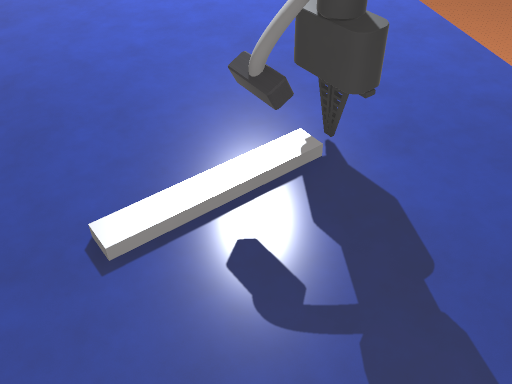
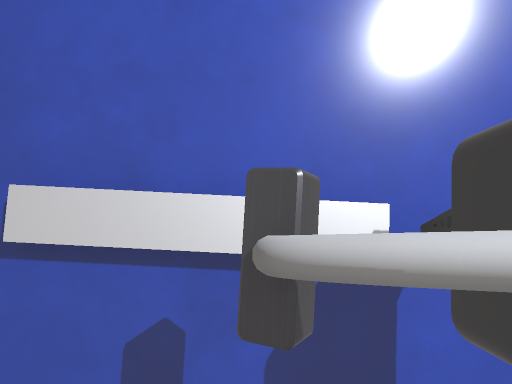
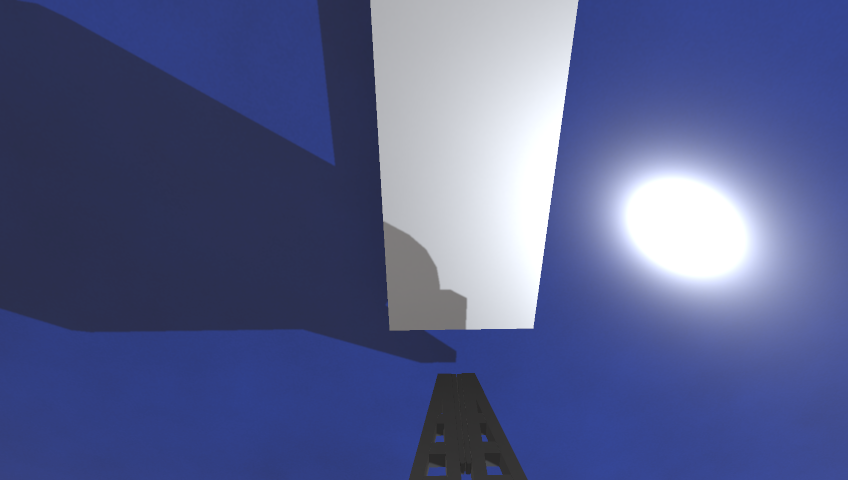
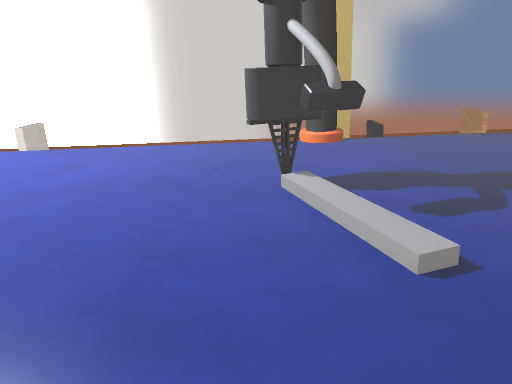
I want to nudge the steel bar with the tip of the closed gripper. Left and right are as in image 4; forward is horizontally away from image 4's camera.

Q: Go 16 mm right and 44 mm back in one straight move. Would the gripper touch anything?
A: Yes.
